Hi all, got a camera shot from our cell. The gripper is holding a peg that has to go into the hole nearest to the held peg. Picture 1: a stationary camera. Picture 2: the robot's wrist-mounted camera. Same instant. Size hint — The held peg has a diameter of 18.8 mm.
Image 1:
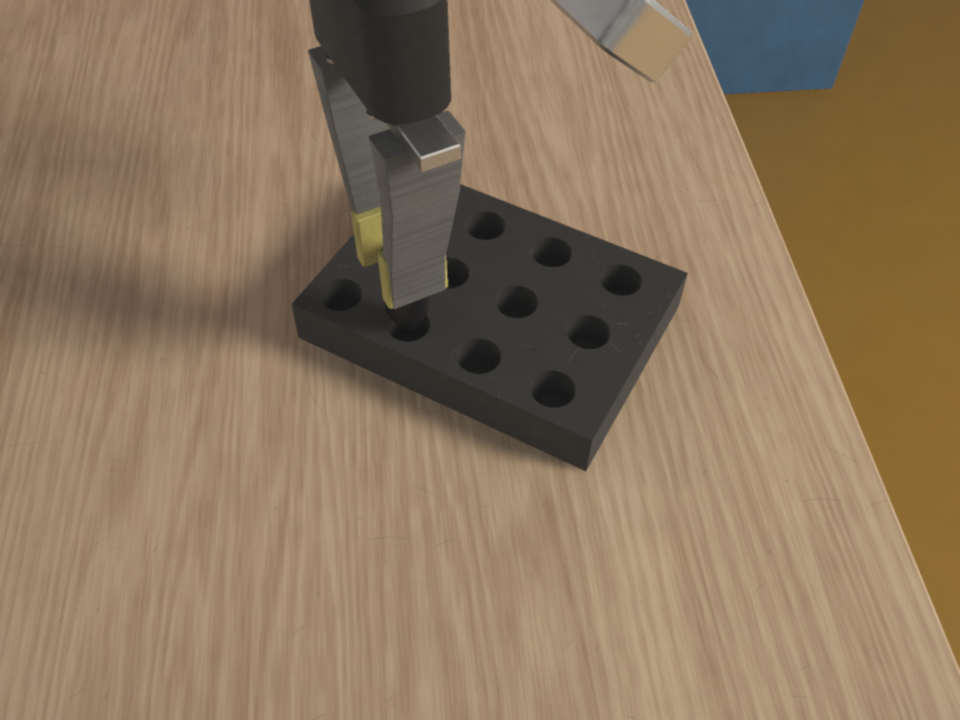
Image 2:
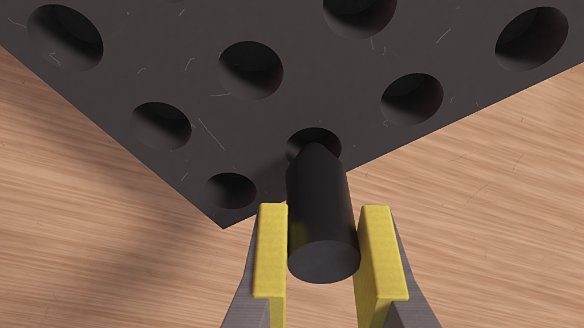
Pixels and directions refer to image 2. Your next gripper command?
It's lined up and straight, so slide it straight in.
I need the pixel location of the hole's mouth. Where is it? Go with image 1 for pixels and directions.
(408, 324)
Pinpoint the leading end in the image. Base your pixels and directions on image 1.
(408, 322)
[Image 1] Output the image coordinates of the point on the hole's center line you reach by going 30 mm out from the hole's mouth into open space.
(405, 277)
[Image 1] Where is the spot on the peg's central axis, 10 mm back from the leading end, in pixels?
(407, 307)
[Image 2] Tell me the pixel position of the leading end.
(313, 152)
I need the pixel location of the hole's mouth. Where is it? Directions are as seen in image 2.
(313, 150)
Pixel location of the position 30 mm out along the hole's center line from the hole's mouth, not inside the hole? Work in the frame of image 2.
(319, 219)
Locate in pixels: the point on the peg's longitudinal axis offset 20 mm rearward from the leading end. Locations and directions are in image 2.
(317, 195)
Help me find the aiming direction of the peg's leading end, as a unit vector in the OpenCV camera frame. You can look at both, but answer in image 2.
[-0.03, -0.66, 0.75]
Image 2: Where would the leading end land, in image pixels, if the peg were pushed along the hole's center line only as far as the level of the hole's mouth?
(313, 150)
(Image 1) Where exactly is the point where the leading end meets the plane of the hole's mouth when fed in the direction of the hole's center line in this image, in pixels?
(408, 324)
